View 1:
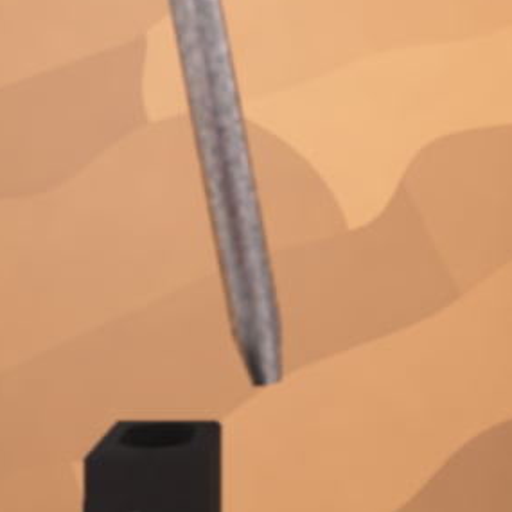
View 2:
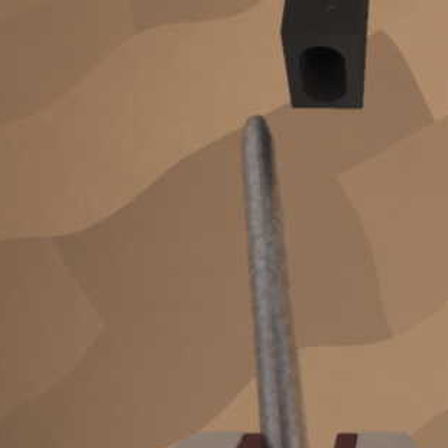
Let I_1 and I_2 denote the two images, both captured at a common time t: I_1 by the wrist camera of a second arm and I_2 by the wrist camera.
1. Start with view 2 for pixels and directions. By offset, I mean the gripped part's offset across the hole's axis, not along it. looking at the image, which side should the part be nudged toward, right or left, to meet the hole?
right
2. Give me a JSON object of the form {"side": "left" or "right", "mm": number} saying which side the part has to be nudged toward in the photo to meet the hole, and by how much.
{"side": "right", "mm": 6.4}
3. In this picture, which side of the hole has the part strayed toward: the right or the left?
It has strayed toward the left.
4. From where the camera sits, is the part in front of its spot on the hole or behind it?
behind
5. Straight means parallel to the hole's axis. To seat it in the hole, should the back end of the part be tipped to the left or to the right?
left
